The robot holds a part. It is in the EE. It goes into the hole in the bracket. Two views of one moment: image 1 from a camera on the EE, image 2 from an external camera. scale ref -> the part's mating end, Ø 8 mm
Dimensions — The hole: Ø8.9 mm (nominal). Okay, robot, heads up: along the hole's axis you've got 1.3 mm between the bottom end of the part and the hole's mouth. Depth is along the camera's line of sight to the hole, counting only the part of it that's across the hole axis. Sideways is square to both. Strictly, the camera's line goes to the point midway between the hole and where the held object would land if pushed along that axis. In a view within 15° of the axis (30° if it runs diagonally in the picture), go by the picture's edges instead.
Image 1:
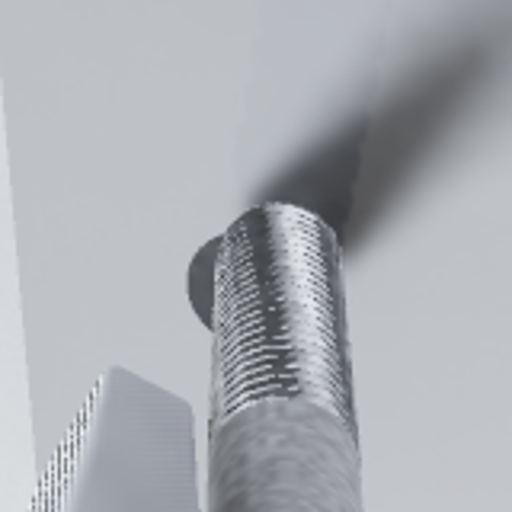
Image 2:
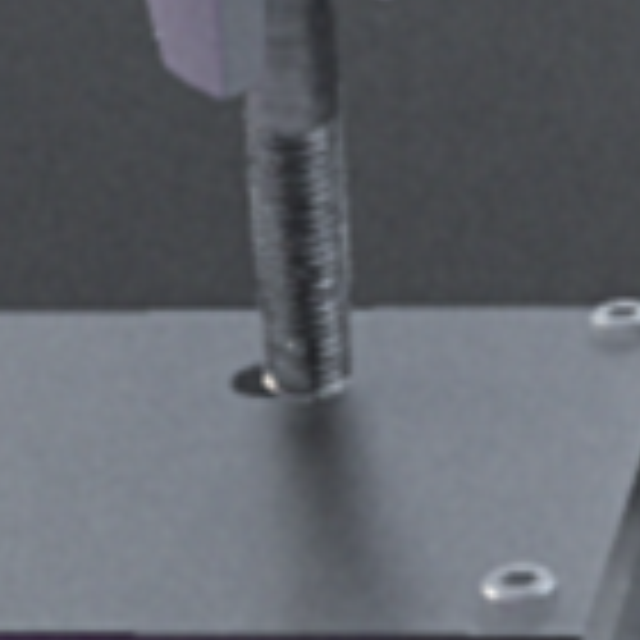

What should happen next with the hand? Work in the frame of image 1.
Swing the part's rear end 11 degrees to the left and 14 degrees away from the viewer, pivoting on its tip. Move the part 4 mm away from the viewer. Then slide it straight in.
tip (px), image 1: (278, 258)
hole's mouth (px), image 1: (252, 292)
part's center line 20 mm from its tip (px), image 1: (281, 395)
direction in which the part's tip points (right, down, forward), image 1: [-0.02, -0.30, 0.96]
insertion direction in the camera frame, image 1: [0.27, -0.40, 0.87]
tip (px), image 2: (309, 374)
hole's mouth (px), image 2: (279, 378)
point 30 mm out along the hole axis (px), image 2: (242, 54)
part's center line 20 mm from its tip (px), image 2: (298, 191)
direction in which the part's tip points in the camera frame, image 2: [-0.02, 0.81, 0.58]
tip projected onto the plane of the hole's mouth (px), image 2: (310, 387)
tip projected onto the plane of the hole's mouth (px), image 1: (284, 249)
